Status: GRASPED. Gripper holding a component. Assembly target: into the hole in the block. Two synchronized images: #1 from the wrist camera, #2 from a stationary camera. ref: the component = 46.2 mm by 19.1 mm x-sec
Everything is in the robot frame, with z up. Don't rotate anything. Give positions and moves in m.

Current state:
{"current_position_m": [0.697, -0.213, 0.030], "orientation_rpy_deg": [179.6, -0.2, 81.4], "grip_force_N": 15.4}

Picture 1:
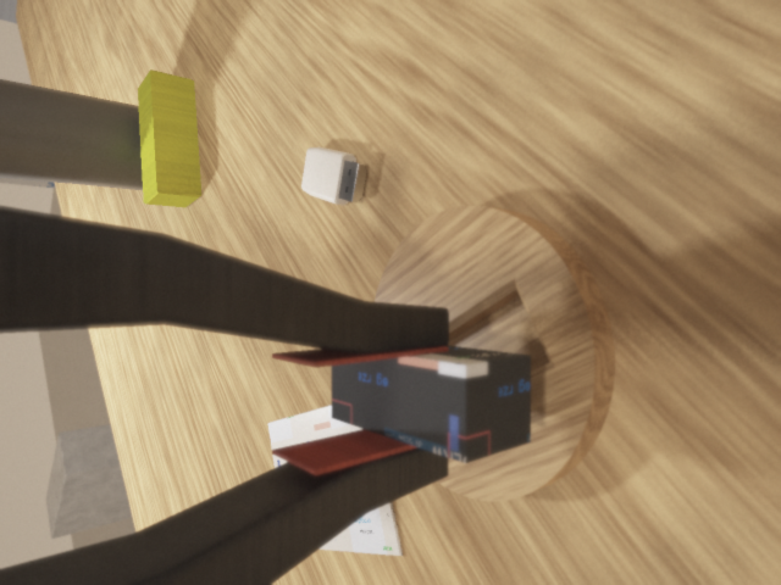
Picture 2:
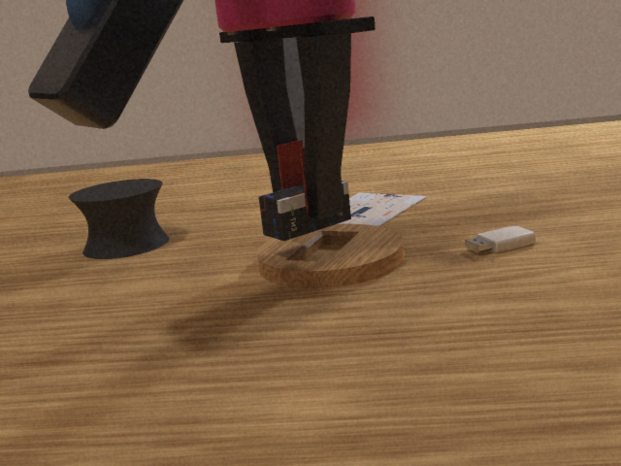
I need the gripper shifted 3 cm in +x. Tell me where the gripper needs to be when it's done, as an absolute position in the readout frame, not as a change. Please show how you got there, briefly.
Now at [0.697, -0.213, 0.030]
Move by [0.030, 0.000, 0.000]
x: 0.697 + 0.030 = 0.727
y: -0.213 + 0.000 = -0.213
z: 0.030 + 0.000 = 0.030
Answer: [0.727, -0.213, 0.030]
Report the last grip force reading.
15.4 N
